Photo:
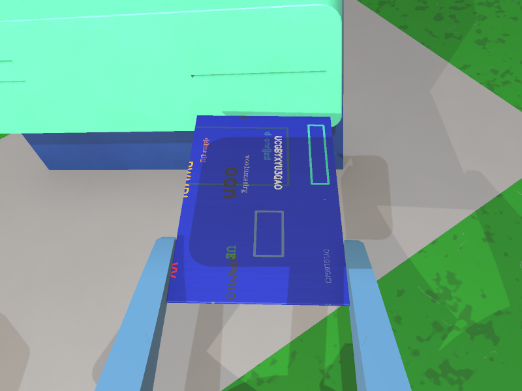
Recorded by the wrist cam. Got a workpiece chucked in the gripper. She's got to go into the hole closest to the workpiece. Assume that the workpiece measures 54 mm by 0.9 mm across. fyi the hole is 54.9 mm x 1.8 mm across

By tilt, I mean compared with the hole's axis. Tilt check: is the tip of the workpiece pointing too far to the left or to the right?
left
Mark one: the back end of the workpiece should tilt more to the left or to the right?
left
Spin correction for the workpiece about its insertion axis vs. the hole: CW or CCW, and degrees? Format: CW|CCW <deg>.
CCW 7
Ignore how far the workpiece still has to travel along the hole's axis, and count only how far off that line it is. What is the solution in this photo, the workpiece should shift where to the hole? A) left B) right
A
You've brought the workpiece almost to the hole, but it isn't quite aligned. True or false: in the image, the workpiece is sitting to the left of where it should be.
False
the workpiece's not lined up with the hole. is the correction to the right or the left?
to the left
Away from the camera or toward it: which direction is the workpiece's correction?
Toward the camera.
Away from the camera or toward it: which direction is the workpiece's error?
Away from the camera.
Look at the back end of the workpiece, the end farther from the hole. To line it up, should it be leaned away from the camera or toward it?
Away
